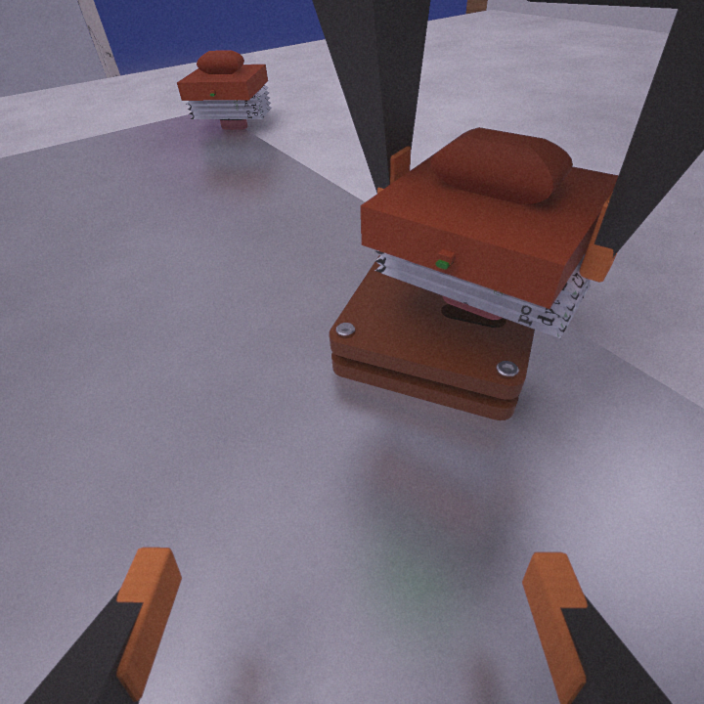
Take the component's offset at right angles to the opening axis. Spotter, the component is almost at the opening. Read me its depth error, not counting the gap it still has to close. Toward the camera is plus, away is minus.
+5.9 mm
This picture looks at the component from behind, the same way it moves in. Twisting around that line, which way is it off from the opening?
Clockwise.
